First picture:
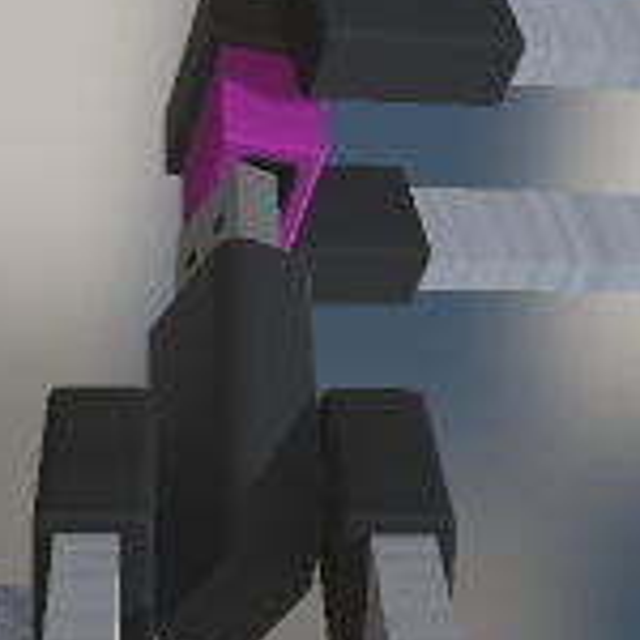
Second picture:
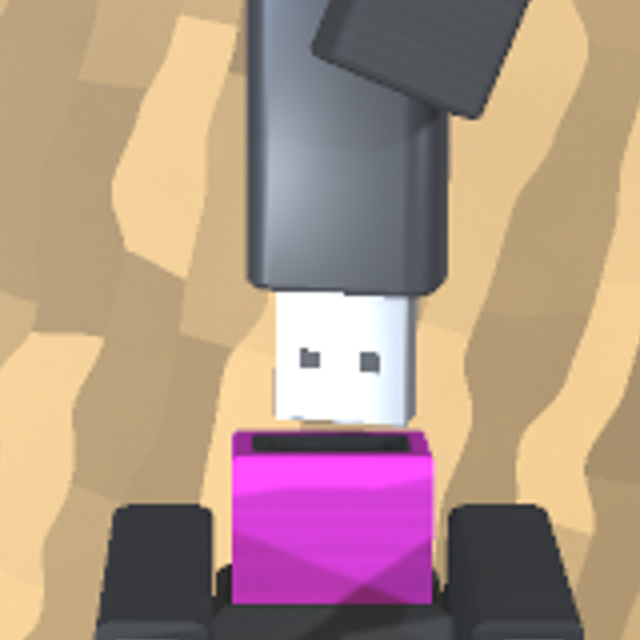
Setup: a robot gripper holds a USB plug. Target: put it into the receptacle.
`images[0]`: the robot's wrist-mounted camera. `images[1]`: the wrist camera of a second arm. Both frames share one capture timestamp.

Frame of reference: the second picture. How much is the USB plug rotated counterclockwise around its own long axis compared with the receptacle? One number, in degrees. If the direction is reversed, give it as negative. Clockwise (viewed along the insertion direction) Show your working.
Across its leading end, its midline runs from (280, 413) to (411, 422)
Matched to the receptacle, that would run from (278, 418) to (412, 418)
So it's rolled about 15° clockwise
Final answer: -15
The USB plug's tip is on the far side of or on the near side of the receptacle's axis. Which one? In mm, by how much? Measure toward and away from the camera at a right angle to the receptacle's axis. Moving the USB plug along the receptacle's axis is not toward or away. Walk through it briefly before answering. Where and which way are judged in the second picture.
The second picture: leading end at (345, 418), receptacle at (330, 443)
The first picture: leading end at (225, 206), receptacle at (252, 210)
Let g be the gap along the axis, d the offset away from the second picture's camera, and s the offset to the right in the second picture
s ≈ 1.2 mm
In the second picture it looks 2.2 mm out along the axis: 0.97 g + 0.26 d = 2.2
In the first picture it looks -2.5 mm across the axis (right is positive): -0.95 d + 0.31 s = -2.5
Solving: g = 1.5 mm, d = 3.0 mm
Final answer: Far side, 3.0 mm
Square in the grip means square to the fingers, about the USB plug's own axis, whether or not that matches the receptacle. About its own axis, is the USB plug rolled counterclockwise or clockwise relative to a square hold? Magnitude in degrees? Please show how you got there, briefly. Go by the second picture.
Across its leading end, its midline runs from (280, 413) to (411, 422)
Square in the fingers, that would run from (279, 421) to (409, 414)
So it's rolled about 27° clockwise
Final answer: Clockwise, 27°
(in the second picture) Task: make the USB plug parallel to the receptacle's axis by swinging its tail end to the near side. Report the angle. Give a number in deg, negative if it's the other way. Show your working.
If it were straight, the USB plug would be seen about 76° from end-on
It's seen about 76° from end-on
Its tail end leans 76 - 76 = 0°
Final answer: 0
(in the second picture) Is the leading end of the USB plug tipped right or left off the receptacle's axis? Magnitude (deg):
0°
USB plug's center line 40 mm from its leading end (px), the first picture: (232, 561)
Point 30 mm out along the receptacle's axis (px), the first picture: (259, 461)
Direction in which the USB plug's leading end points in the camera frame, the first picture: [-0.03, -0.69, 0.73]
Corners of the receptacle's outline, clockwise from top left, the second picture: (259, 435), (400, 435), (404, 450), (259, 450)
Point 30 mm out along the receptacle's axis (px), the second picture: (334, 101)
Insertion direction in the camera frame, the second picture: [-0.01, 0.98, 0.18]
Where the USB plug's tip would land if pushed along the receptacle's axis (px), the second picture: (345, 434)
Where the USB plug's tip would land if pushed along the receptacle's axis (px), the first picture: (225, 195)
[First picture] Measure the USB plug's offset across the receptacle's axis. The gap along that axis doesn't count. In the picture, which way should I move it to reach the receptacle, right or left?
right
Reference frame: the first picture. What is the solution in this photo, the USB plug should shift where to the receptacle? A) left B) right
B
